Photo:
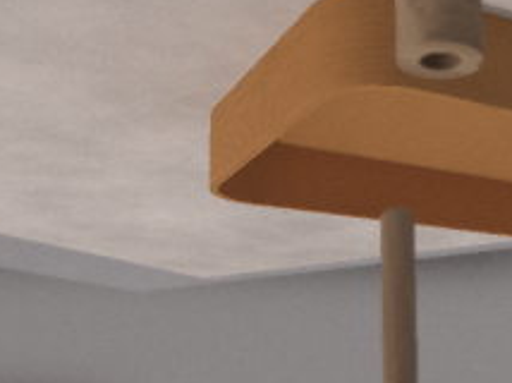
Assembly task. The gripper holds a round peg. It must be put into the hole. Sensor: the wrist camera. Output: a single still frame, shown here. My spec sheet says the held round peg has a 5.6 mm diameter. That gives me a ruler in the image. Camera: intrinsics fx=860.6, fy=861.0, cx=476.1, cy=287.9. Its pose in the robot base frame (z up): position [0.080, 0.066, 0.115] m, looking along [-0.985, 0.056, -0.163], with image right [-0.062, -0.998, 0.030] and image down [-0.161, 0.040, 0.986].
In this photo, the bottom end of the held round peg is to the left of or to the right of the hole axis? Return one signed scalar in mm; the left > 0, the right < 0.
+7.8
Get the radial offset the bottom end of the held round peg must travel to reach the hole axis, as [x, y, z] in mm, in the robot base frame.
[-4.4, -7.3, 0.0]
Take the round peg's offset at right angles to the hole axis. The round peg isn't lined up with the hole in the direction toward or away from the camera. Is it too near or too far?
Too near
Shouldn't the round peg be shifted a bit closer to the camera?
No
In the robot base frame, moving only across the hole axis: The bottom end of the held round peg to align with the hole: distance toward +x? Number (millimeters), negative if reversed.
-4.4
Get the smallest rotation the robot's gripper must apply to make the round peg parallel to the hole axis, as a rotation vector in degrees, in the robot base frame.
[0, 0, 0]
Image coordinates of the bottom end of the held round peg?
[397, 210]
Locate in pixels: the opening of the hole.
[440, 61]
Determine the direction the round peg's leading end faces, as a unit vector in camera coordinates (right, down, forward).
[-0.03, -0.99, 0.16]
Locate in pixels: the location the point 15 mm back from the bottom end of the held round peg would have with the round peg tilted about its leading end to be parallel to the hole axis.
[398, 299]
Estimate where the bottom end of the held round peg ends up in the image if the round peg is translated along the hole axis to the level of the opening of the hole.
[395, 52]
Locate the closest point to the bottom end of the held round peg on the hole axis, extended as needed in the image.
[444, 214]
